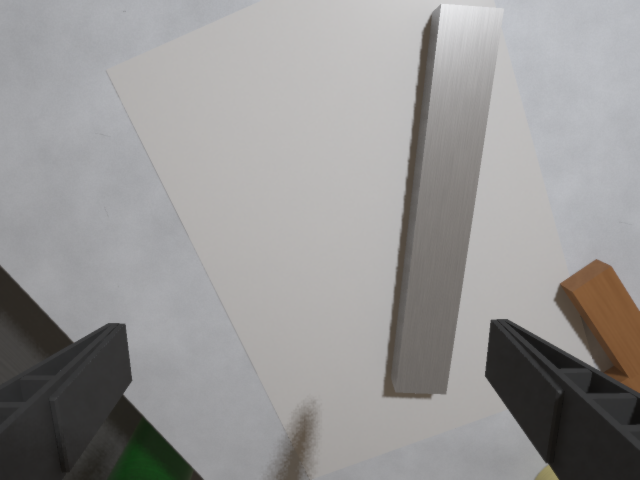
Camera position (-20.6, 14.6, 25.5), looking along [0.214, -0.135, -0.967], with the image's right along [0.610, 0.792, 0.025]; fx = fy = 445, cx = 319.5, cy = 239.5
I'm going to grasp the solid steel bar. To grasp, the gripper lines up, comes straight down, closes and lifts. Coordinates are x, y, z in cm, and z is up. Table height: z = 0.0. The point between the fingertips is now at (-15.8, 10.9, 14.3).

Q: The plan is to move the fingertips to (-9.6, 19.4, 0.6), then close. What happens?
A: It's held firmly, and lifts cleanly.
